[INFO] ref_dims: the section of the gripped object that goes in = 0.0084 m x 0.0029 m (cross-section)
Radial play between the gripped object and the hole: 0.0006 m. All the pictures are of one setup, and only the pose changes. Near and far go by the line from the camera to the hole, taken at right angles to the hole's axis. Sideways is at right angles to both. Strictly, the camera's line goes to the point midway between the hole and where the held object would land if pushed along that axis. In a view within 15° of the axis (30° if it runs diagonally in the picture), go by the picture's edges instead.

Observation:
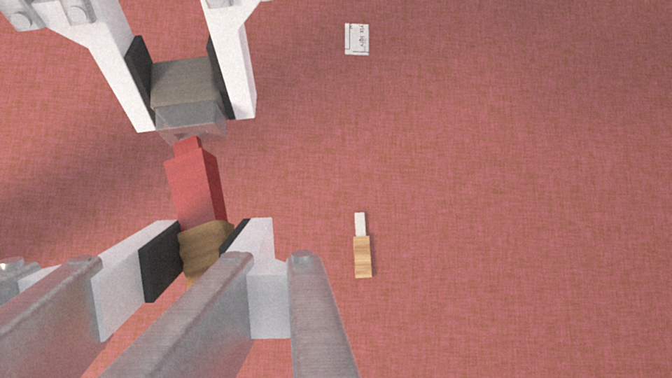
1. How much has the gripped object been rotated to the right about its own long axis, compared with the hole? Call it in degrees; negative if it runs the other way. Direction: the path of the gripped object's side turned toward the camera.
-11
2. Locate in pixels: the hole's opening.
(192, 135)

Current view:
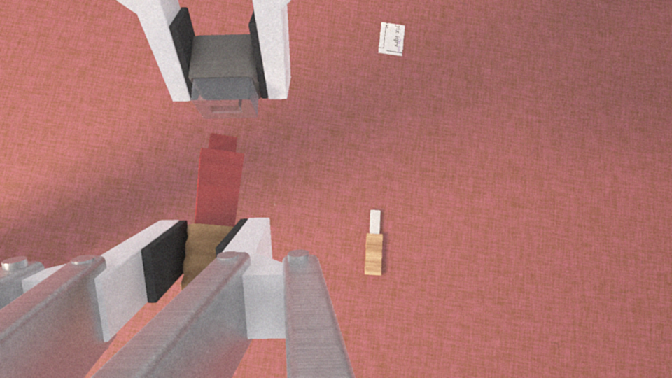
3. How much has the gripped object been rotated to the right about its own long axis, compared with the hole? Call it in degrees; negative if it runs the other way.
22
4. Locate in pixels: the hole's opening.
(225, 109)

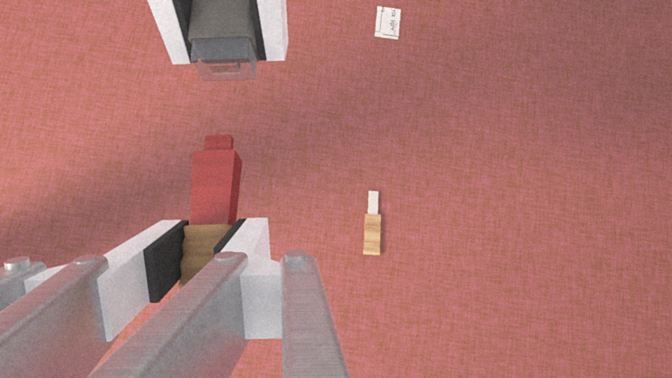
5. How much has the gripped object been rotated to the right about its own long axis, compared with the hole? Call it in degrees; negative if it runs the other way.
0
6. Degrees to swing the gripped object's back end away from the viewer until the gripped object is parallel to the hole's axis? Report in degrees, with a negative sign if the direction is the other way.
0
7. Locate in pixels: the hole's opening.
(224, 70)

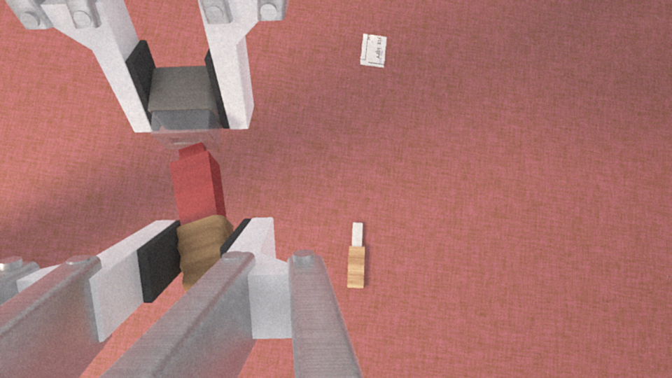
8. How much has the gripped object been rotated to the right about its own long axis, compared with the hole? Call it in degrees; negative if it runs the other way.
-5
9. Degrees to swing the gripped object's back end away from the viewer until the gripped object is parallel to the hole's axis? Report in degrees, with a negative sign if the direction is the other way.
15
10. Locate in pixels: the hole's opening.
(185, 141)

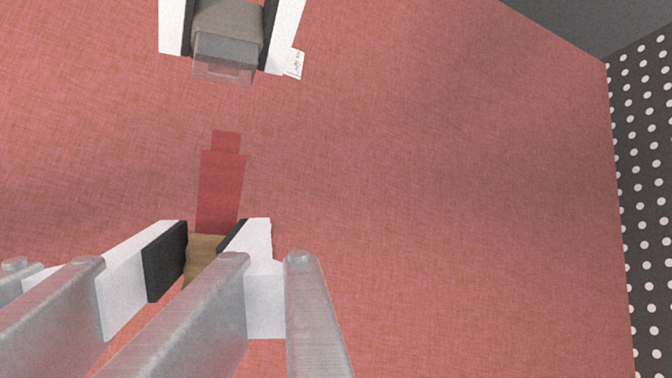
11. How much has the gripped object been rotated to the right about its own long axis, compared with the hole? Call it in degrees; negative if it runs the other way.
-6
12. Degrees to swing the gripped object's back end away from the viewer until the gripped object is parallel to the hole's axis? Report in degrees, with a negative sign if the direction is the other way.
-23
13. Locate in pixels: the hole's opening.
(224, 71)

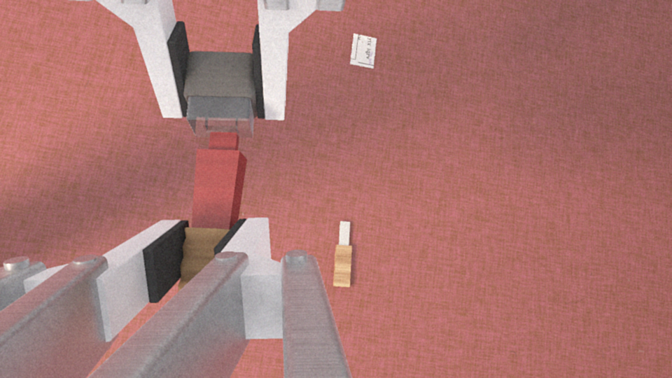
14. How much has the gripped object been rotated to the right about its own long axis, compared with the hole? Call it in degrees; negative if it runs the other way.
-6
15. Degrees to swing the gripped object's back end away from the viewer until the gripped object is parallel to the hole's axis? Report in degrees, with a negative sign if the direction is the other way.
-7
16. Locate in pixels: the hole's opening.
(221, 129)

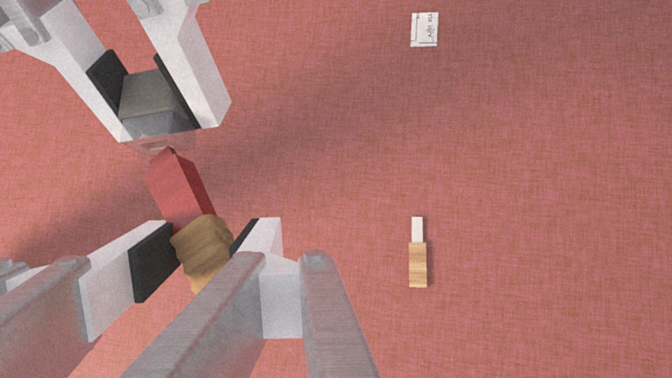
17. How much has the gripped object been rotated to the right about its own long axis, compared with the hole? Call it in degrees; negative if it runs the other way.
-2
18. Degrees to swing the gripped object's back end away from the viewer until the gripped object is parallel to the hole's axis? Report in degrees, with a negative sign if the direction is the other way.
19
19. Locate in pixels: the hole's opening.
(157, 146)

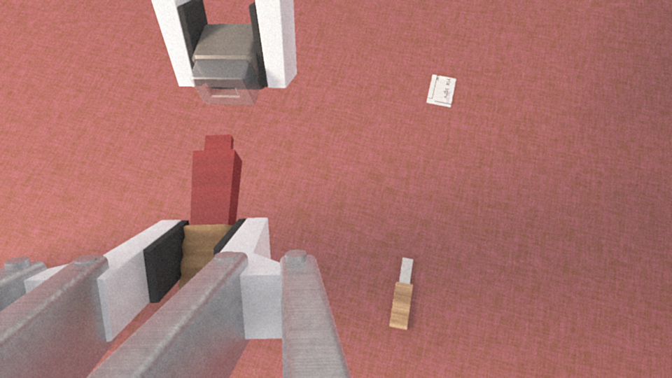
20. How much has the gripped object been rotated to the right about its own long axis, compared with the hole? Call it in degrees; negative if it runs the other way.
7
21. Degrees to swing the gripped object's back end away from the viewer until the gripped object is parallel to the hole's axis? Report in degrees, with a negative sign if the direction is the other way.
-5
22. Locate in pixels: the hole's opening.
(222, 92)
